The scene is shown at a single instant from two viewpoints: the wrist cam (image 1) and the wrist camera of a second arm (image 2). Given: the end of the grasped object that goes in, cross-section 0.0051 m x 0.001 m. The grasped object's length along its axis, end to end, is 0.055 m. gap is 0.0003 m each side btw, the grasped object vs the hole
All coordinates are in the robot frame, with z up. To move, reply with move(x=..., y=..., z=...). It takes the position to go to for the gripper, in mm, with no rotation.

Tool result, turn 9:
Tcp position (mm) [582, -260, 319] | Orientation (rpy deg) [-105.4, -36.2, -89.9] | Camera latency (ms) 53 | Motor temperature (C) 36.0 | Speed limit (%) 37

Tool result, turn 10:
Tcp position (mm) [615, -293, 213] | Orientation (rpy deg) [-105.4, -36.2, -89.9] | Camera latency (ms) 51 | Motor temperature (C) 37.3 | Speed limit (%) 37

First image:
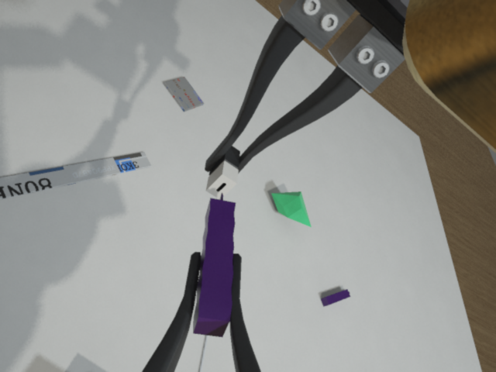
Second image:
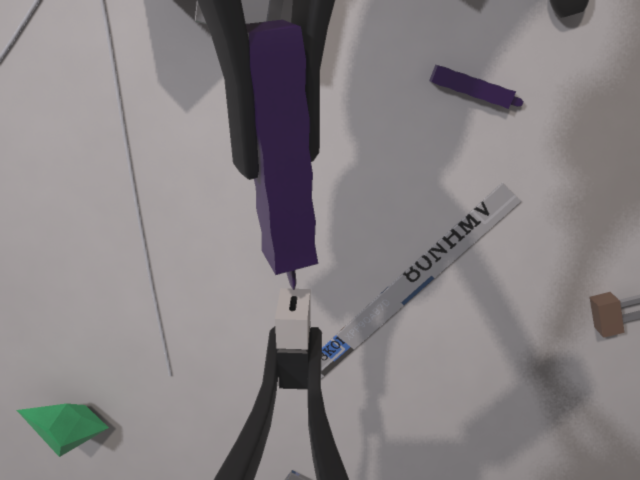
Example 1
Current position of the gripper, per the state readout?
[615, -293, 213]
